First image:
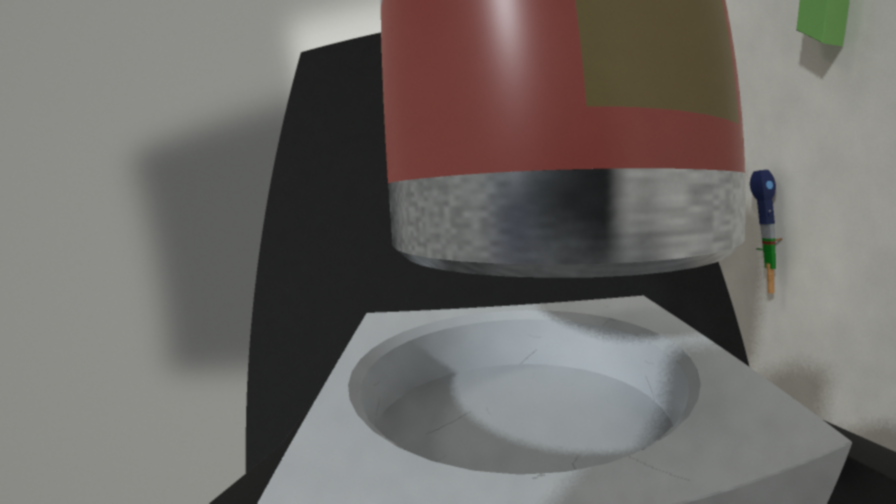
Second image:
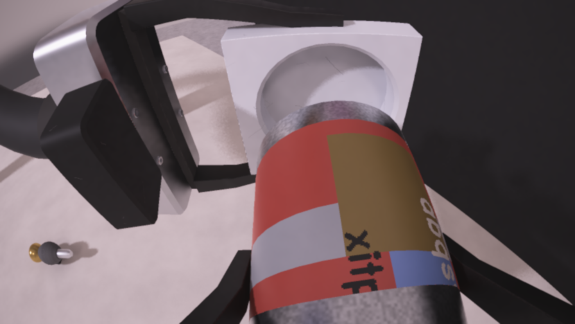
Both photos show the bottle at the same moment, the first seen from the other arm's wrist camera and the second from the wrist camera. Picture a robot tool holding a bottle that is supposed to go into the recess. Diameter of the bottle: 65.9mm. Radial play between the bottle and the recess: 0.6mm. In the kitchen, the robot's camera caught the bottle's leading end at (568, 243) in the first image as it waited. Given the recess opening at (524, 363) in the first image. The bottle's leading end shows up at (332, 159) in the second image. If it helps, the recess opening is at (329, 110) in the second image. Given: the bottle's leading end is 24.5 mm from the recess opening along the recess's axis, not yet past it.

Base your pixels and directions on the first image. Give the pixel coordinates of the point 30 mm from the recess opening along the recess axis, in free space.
(522, 215)
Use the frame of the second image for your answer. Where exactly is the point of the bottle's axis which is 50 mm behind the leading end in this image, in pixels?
(349, 266)
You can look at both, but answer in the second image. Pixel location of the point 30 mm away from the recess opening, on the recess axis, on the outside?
(336, 154)
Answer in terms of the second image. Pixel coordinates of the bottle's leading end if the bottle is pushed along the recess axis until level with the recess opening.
(327, 124)
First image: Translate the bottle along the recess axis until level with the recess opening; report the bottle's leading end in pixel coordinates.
(566, 361)
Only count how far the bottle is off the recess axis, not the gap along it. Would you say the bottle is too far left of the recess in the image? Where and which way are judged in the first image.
No
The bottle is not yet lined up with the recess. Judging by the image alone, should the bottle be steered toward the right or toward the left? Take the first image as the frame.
Toward the left
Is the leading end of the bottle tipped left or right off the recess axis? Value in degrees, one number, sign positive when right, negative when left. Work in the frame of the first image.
0.4
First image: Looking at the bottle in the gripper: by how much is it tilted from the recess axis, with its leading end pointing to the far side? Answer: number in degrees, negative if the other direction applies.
-1.3
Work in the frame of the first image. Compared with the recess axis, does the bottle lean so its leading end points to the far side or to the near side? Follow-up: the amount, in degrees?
near side, 1.3°
